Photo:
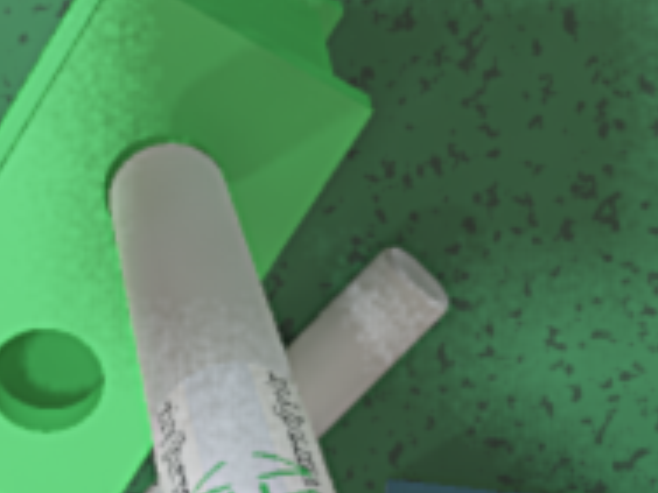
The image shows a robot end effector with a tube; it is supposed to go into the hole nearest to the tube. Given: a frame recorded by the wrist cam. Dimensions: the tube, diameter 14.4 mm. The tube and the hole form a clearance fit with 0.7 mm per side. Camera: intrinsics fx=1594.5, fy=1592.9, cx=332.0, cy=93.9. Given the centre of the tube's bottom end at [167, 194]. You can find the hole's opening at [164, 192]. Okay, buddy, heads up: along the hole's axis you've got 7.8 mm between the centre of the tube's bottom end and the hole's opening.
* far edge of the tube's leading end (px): [163, 241]
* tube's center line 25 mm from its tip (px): [192, 287]
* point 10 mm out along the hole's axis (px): [162, 221]
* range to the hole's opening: 20.9 cm
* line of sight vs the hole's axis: 21.7°
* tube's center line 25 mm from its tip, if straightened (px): [161, 278]
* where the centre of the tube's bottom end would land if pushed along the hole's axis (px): [168, 171]

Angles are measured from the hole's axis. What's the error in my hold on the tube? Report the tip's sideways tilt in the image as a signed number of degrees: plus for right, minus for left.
-8.0°

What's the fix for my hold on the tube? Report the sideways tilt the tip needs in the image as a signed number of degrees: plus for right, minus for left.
8.0°

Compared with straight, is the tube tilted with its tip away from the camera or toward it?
It's tilted with its tip toward the camera.

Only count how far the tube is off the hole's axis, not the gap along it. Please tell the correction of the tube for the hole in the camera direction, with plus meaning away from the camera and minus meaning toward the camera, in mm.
+2.9 mm
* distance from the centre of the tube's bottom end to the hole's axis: 2.9 mm
